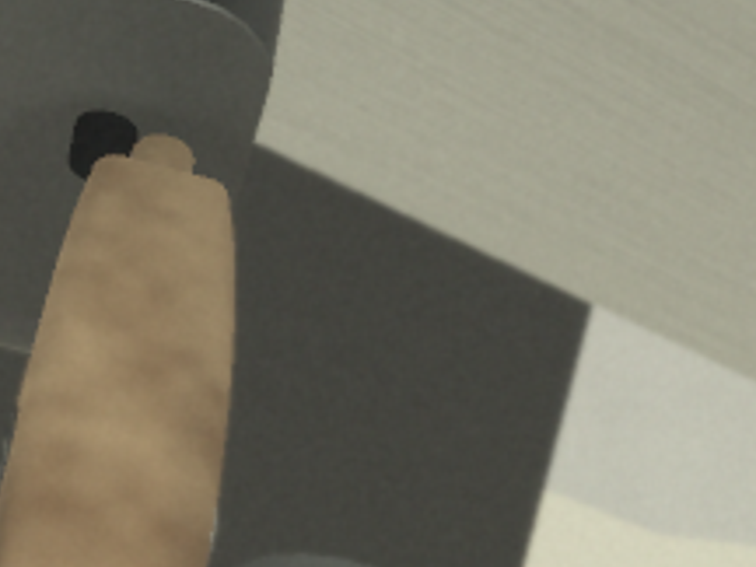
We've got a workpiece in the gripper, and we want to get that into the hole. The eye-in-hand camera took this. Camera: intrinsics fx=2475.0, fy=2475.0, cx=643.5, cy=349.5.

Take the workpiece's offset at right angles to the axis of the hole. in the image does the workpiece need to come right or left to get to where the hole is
left
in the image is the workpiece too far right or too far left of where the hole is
too far right
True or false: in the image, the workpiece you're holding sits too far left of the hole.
False
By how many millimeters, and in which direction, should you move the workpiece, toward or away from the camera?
3 mm away from the camera
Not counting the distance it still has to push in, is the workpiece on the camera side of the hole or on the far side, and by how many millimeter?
On the camera side, 3 mm.
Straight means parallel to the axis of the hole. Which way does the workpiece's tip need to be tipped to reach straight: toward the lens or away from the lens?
Toward the lens, by 13°.
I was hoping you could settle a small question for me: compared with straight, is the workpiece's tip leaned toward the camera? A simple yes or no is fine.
No
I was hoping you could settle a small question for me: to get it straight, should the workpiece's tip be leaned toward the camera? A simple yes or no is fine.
Yes
